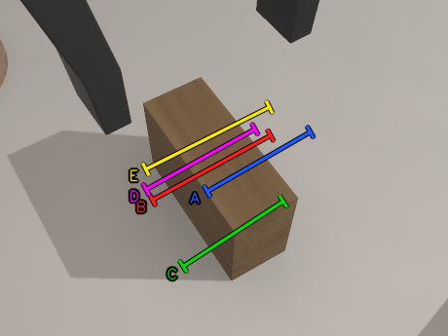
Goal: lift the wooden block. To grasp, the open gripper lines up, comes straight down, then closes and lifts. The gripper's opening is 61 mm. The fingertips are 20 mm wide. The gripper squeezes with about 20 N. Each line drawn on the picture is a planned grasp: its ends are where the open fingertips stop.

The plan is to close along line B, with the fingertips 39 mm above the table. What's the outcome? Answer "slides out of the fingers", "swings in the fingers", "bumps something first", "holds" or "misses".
holds
